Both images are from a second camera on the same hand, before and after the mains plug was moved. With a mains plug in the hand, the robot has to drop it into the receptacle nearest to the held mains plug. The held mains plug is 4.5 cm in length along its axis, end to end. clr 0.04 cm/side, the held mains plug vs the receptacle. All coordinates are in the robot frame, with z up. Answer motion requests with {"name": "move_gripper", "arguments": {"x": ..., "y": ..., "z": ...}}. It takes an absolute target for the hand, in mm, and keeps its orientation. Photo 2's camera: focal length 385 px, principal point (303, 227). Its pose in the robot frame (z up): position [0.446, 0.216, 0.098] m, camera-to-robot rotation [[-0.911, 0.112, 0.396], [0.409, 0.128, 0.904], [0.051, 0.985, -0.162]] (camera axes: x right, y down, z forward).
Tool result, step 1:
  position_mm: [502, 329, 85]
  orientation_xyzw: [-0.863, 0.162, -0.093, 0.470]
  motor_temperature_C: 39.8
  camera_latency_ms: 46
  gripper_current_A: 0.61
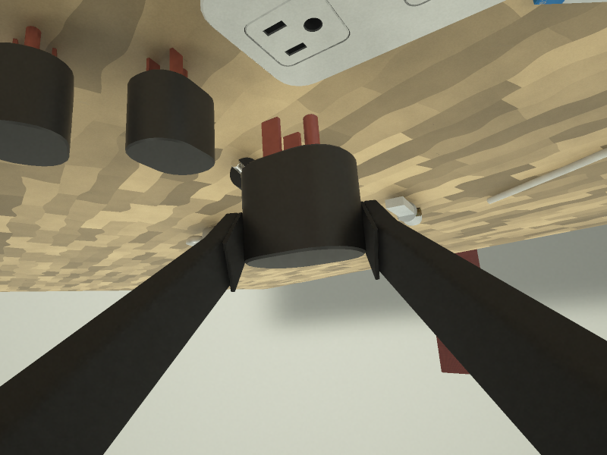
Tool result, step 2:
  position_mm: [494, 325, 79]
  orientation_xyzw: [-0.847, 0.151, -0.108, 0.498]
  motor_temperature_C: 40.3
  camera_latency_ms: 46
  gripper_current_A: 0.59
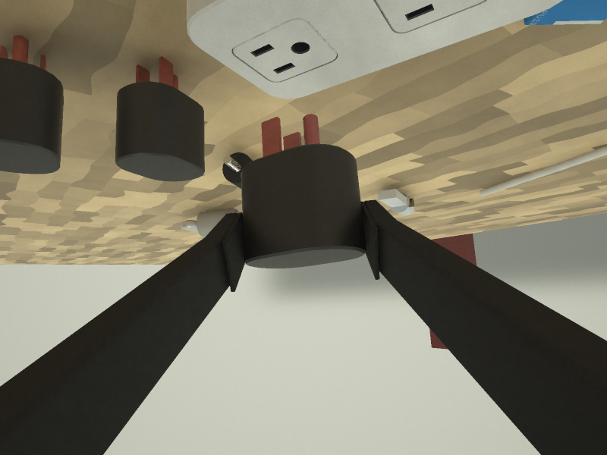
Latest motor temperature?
40.3 C
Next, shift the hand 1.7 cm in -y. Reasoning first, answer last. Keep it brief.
Now at [494, 325, 79]
Move by [0, -17, 0]
x: 494 + 0 = 494
y: 325 - 17 = 308
z: 79 + 0 = 79
Final answer: {"name": "move_gripper", "arguments": {"x": 494, "y": 308, "z": 79}}
